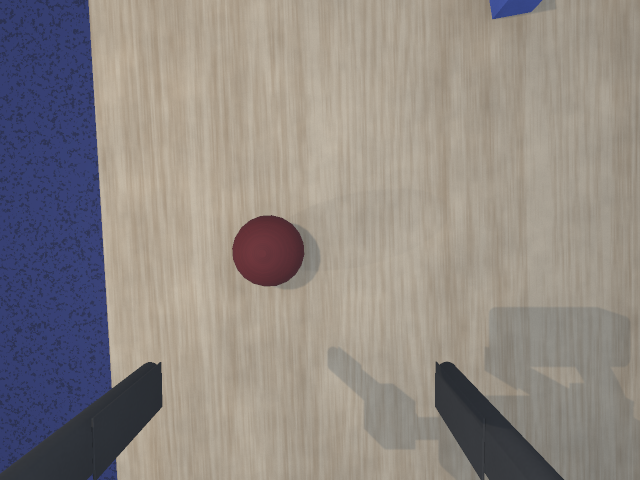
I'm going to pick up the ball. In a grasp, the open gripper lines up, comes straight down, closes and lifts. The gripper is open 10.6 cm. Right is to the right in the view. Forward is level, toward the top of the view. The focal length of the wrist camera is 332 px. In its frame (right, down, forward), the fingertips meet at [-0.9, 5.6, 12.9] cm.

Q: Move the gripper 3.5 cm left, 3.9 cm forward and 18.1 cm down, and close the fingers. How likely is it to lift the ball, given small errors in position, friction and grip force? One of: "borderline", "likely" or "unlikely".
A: likely

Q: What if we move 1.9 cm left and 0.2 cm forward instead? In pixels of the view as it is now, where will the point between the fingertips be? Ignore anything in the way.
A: [250, 379]

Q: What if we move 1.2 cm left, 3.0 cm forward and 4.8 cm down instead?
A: [282, 286]

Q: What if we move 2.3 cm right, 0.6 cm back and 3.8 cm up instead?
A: [373, 471]

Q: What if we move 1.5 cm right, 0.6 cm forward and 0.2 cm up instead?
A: [335, 371]

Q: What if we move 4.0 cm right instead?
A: [400, 384]

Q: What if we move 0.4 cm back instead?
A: [298, 393]

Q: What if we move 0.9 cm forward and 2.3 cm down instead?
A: [301, 340]

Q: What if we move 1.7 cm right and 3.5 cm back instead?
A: [340, 472]
